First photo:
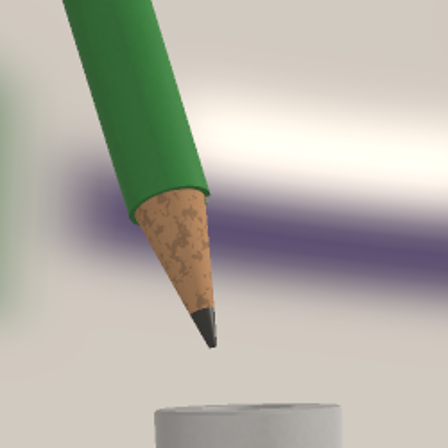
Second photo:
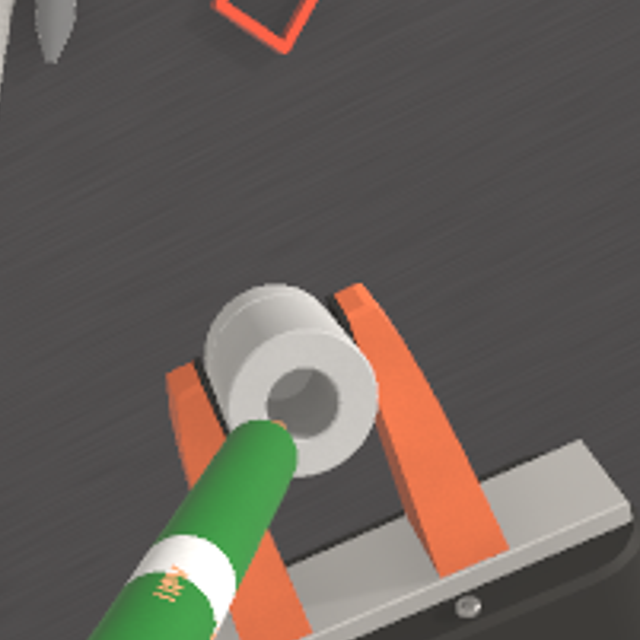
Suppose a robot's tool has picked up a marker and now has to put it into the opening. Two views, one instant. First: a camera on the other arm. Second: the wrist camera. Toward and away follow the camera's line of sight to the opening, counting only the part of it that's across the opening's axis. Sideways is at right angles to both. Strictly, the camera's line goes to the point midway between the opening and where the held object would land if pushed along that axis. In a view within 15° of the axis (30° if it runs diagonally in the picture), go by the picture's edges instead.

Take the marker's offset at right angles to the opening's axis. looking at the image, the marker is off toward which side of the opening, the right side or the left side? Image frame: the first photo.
the left side

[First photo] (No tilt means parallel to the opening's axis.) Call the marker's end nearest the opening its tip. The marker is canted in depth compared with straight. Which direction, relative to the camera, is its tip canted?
Toward the camera

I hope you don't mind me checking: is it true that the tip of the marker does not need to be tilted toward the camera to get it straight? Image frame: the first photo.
Yes

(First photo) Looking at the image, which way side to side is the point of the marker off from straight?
Right

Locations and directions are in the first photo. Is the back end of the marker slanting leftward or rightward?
It slants leftward.

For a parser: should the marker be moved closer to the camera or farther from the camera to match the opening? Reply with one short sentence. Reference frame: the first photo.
It should be moved closer to the camera.

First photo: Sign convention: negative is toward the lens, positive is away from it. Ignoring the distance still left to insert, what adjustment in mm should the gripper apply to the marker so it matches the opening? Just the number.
-2.1

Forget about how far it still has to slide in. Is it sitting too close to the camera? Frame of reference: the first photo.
No
